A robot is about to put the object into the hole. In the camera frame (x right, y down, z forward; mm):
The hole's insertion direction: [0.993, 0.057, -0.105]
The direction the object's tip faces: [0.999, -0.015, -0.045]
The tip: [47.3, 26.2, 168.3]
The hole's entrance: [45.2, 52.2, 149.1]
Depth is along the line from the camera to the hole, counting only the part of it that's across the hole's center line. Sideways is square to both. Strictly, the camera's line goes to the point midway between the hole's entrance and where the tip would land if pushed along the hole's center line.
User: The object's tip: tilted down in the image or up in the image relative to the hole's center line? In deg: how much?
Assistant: Up, 5°
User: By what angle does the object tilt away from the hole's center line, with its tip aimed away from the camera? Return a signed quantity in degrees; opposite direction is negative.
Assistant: 2
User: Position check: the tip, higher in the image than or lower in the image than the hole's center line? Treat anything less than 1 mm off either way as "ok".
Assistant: Higher
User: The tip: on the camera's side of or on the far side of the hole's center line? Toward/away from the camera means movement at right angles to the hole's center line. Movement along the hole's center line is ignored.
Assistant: Far side
